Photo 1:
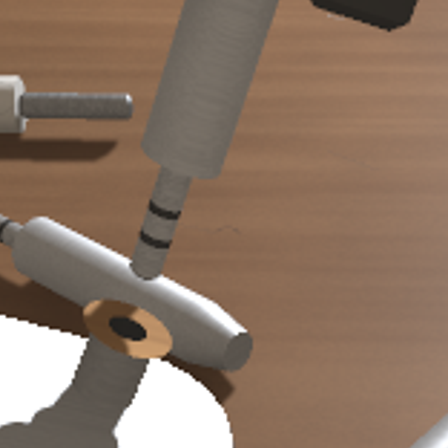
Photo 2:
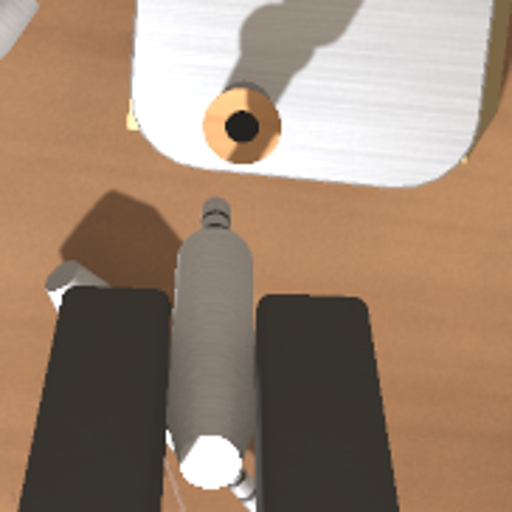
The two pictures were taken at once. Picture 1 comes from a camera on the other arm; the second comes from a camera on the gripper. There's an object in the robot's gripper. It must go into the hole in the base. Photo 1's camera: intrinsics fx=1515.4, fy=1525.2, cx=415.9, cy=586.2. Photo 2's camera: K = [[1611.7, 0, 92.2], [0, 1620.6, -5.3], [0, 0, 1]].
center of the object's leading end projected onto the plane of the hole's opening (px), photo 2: (216, 206)
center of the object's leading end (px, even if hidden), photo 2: (216, 207)
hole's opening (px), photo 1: (127, 328)

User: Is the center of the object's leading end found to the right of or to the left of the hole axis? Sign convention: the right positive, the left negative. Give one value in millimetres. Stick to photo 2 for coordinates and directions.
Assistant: -2.0

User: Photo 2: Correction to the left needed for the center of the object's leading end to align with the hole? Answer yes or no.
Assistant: no

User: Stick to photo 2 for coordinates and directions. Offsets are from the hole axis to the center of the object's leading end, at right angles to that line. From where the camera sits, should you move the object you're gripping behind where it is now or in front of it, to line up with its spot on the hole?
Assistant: In front

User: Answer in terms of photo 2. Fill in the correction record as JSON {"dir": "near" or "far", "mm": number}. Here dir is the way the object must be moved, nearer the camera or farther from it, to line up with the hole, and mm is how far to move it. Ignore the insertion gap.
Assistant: {"dir": "near", "mm": 10.6}
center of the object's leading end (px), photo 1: (143, 274)

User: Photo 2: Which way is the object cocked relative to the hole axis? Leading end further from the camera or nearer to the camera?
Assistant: nearer

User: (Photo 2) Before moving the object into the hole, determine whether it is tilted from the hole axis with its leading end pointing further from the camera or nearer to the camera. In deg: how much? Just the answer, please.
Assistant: 5° nearer
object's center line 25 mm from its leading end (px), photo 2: (213, 309)
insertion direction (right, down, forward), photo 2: [0.12, -0.22, 0.97]
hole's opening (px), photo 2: (242, 126)
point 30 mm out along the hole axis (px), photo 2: (233, 212)
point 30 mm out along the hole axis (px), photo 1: (232, 74)

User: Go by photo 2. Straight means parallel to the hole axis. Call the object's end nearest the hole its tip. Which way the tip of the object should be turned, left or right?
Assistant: It should be turned to the right.
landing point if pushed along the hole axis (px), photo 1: (141, 278)

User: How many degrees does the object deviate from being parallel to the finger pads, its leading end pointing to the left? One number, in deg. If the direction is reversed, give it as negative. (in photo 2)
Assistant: 0
